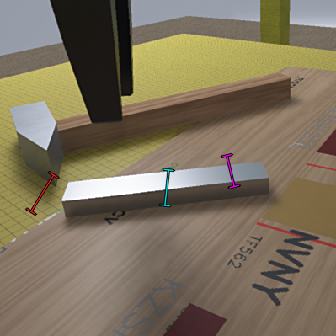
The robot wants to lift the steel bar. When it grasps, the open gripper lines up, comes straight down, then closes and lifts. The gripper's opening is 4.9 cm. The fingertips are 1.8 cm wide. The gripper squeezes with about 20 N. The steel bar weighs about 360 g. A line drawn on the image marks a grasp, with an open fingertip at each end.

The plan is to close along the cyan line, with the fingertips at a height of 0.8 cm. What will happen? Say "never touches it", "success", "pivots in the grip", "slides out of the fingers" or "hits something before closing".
success
